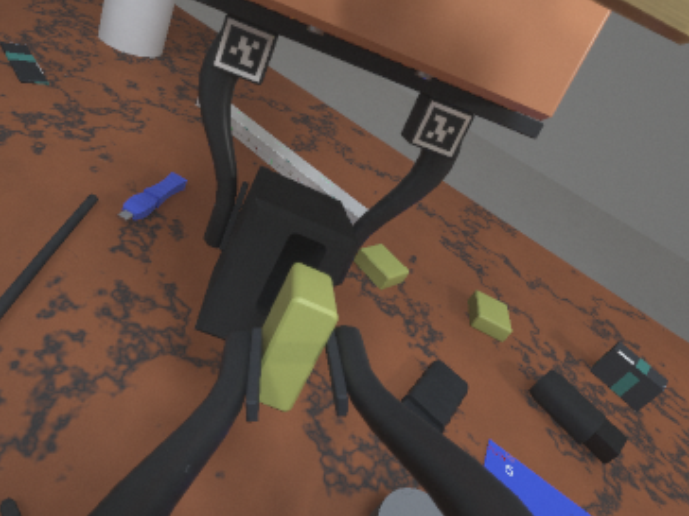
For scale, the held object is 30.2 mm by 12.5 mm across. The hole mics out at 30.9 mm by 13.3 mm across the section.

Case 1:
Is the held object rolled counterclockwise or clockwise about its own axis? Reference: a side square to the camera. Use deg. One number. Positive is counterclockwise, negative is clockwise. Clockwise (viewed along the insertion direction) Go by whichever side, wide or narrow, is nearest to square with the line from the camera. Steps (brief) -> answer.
Across its leading end, its midline runs from [276, 304] to [309, 318]
Square to the camera, that would run from [274, 311] to [310, 312]
So it's rolled about 23° clockwise
So: -23
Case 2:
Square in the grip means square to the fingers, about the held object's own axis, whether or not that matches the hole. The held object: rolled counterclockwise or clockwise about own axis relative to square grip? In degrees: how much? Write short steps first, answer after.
Across its leading end, its midline runs from [276, 304] to [309, 318]
Square in the fingers, that would run from [274, 312] to [310, 311]
So it's rolled about 26° clockwise
So: clockwise, 26°
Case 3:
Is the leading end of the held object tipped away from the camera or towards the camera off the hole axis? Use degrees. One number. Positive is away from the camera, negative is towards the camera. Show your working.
Leading end at [292, 311]
20 mm back along its center line: [291, 347]
If it were straight, that would be at [295, 352]
The difference has a component of 5.0 px towards the camera
At about 3.37 px/mm, that's 5.0 / 3.37 = 1.5 mm
Its rear end leans asin(1.5 / 20) = 4° that way, so its leading end points away from the camera
So: 4
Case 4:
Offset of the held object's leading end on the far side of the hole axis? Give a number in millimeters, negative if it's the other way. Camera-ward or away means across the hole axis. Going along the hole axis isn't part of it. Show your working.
Leading end at [292, 311], hole at [290, 279]
Gap along the axis ≈ 14.7 mm
Pushed straight in, it lands at [291, 288]
Its miss has a component of 8.9 px away from the camera
Scale that way ≈ 2.77 px/mm
Offset = 8.9 / 2.77 = 3.2 mm
So: 3.2
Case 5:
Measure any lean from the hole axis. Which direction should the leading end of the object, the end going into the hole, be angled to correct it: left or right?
left
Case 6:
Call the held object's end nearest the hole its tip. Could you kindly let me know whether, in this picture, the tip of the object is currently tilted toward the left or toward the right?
The tip is tilted toward the right.
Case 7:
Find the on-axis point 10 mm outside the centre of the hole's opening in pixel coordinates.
[290, 294]
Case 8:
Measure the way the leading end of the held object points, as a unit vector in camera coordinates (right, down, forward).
[-0.02, -0.22, 0.98]
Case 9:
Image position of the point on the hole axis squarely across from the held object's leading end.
[291, 302]
